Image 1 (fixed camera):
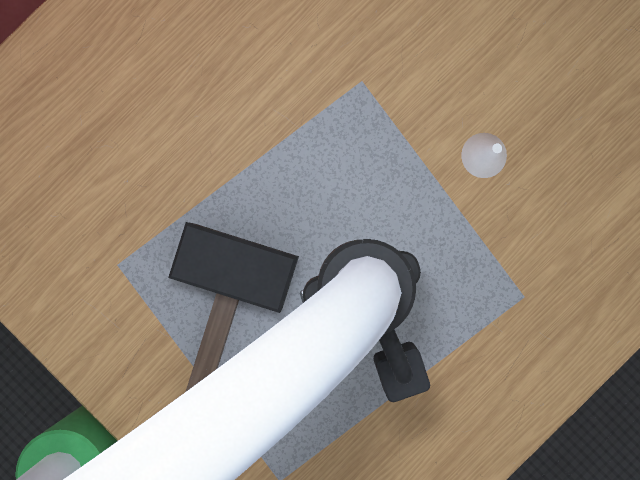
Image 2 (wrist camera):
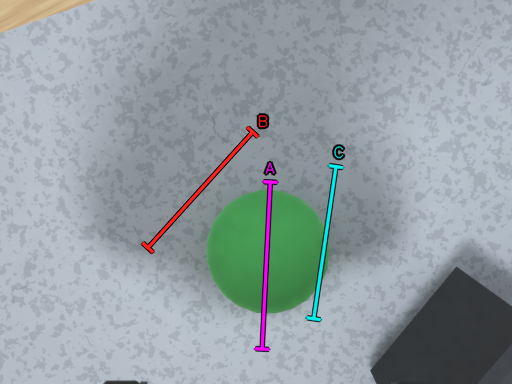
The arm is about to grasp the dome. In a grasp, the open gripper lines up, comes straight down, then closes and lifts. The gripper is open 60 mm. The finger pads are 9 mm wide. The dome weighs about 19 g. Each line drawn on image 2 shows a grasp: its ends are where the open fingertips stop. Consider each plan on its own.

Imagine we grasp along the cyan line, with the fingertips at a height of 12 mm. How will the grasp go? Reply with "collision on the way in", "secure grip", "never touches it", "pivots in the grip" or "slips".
slips

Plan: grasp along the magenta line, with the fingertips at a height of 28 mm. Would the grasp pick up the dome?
No.
